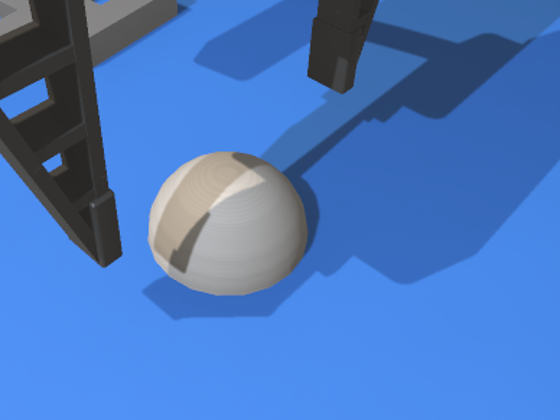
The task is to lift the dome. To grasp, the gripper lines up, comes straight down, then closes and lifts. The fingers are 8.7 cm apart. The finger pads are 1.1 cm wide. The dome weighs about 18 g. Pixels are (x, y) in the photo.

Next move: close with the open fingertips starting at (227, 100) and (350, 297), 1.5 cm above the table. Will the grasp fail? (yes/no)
yes
